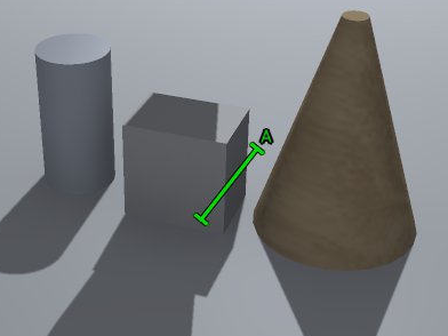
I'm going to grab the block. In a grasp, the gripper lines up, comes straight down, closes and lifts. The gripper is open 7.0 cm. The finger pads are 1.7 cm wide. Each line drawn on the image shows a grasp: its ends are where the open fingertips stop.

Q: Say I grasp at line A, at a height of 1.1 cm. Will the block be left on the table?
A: No
